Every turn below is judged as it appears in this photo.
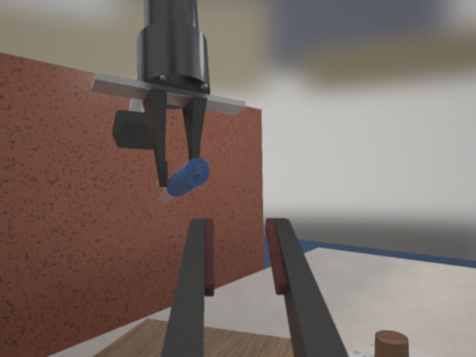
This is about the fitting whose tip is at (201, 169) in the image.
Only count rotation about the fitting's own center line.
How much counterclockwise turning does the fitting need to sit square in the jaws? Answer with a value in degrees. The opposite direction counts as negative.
27
